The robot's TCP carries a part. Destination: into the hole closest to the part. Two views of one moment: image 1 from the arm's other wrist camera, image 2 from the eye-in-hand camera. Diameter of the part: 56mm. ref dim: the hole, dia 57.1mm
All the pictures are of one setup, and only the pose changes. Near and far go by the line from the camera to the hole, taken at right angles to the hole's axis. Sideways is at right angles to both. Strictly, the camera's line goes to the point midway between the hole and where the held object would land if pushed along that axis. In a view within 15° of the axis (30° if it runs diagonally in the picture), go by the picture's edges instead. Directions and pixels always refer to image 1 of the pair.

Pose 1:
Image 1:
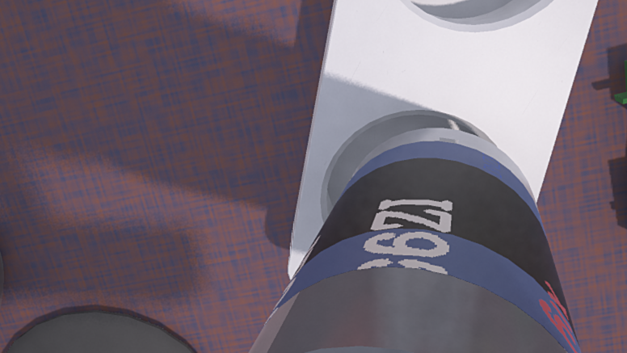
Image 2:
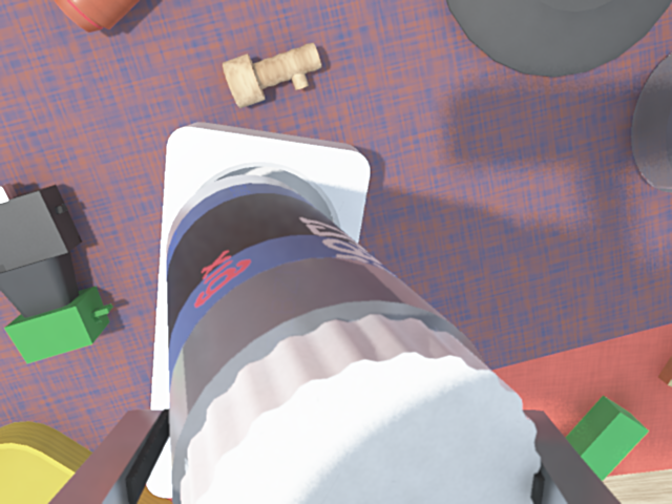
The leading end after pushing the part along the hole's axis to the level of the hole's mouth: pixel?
(430, 202)

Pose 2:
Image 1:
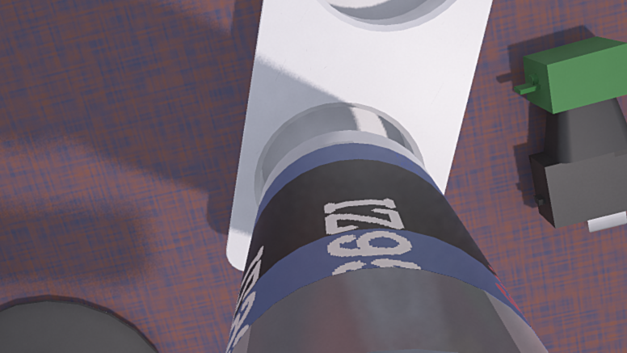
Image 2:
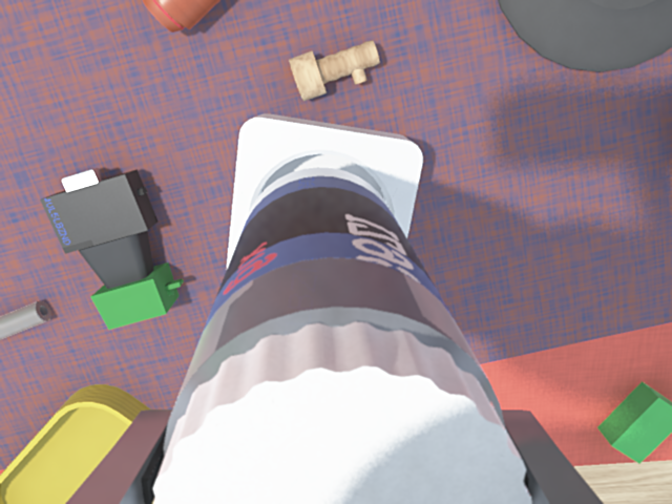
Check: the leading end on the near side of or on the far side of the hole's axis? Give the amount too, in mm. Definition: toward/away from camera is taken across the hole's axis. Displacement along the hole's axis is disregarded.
0 mm
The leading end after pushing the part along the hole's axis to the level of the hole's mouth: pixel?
(339, 186)

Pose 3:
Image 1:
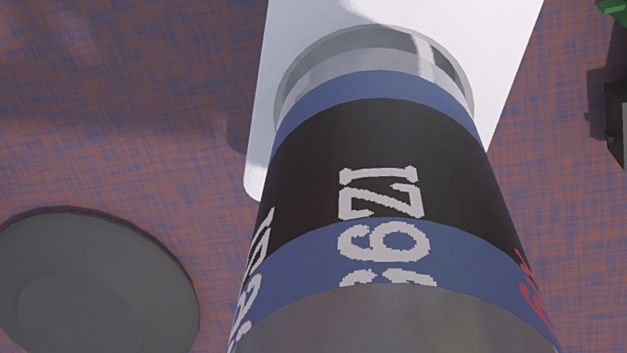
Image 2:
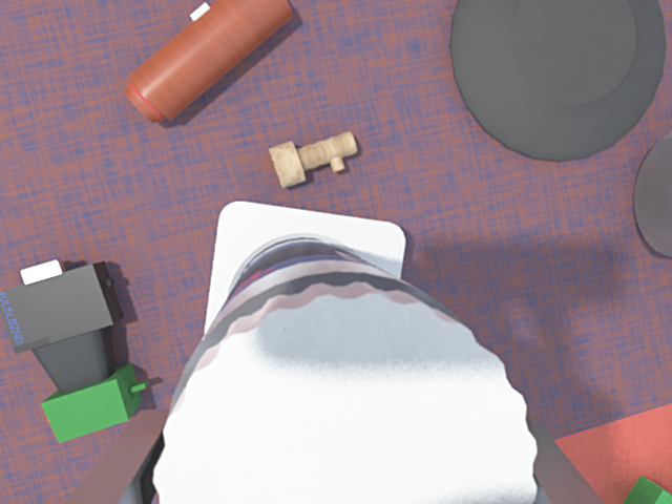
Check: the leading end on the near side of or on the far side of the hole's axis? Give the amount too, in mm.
0 mm
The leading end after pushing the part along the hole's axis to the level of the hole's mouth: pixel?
(371, 120)

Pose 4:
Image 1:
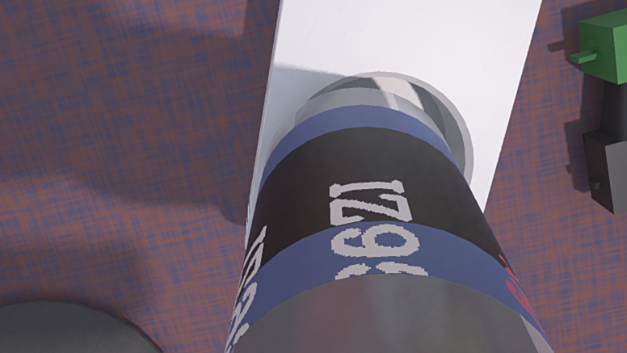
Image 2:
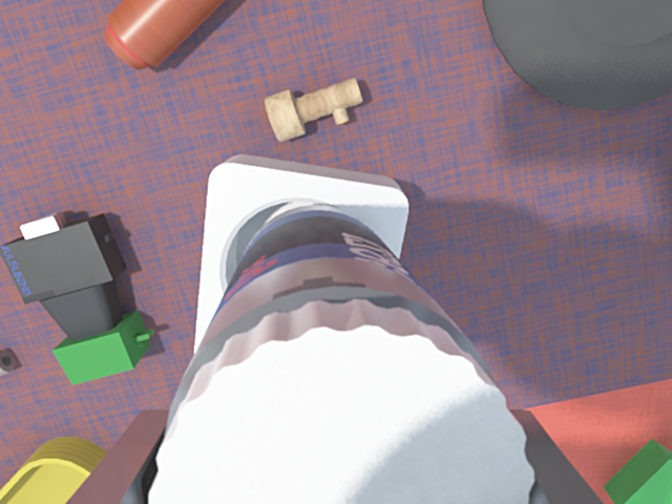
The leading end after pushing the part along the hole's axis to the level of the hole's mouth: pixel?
(354, 169)
